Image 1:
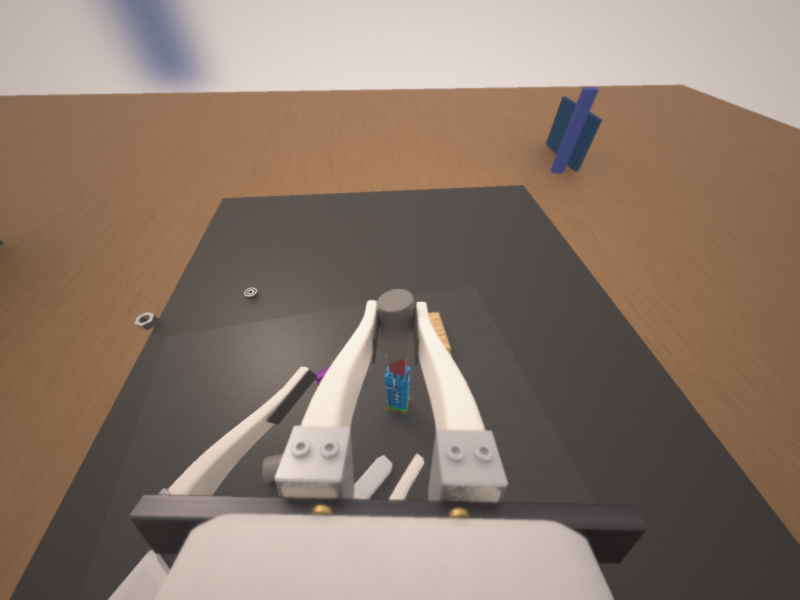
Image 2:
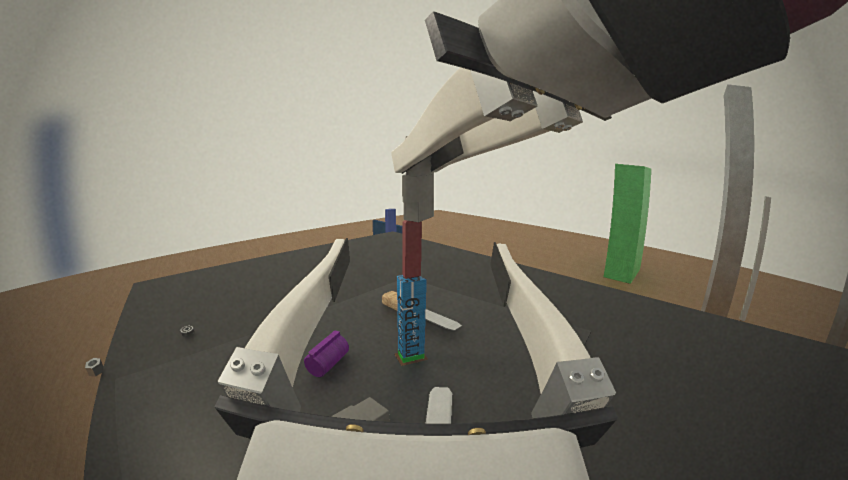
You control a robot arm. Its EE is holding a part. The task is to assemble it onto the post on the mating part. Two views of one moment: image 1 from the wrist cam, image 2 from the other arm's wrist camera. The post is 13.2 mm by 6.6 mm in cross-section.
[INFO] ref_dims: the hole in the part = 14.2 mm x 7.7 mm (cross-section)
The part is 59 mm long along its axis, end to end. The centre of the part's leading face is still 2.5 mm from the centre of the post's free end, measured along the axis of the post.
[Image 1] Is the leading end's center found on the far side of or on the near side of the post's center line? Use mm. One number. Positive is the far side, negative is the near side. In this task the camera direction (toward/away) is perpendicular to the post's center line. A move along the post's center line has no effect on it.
-6.9
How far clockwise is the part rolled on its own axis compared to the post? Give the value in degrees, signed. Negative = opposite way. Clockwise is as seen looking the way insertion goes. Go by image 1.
-33.5
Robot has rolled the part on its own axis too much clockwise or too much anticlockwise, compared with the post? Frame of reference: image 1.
anticlockwise
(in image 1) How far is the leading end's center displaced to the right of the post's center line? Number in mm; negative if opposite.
1.1
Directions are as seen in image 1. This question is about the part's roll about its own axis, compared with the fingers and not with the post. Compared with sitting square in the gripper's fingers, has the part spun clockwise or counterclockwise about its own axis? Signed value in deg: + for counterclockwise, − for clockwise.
21.3
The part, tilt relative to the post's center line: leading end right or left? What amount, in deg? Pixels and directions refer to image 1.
1.7° right
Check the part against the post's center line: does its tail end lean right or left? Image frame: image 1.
Left
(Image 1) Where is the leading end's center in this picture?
(398, 351)
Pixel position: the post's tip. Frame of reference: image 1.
(397, 344)
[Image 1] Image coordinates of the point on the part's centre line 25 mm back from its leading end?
(397, 332)
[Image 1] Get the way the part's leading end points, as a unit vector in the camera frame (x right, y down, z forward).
[0.03, 0.62, 0.79]
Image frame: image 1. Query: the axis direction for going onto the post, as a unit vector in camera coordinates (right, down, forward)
[0.00, 0.61, 0.79]
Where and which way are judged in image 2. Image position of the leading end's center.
(418, 218)
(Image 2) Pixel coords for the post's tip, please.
(412, 219)
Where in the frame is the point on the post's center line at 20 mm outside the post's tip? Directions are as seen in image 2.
(412, 193)
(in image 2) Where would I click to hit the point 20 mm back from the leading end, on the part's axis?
(418, 191)
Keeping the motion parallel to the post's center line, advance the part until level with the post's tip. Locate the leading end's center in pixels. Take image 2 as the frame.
(418, 221)
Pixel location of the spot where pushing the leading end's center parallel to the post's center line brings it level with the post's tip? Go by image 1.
(398, 353)
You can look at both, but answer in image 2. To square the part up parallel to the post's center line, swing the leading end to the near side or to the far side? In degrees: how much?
0.6° to the near side
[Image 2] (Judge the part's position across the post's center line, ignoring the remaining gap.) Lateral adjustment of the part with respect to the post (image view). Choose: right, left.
Left
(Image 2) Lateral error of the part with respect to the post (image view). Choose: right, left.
Right
